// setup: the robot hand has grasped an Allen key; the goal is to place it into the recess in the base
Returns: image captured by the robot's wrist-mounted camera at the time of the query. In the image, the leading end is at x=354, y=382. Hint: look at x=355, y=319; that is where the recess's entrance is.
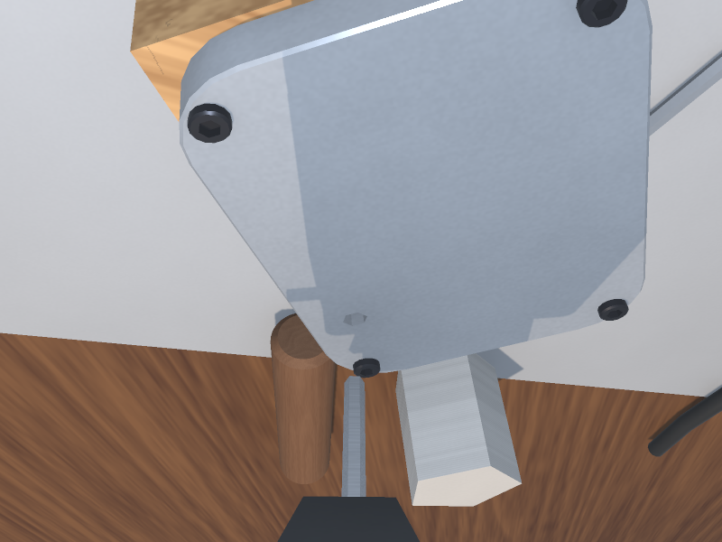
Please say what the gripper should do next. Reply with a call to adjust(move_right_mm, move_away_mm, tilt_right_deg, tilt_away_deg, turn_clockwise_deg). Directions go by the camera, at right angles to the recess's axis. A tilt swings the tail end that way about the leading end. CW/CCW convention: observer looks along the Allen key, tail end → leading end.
adjust(1.2, -10.1, 4, 23, -19)
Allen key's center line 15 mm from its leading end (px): x=354, y=446
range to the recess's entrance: 12.2 cm
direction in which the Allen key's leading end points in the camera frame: [0.00, -0.52, 0.85]
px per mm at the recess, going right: 6.2
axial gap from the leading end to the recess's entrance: 6.0 mm
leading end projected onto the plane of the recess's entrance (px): x=351, y=351
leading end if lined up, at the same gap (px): x=358, y=351
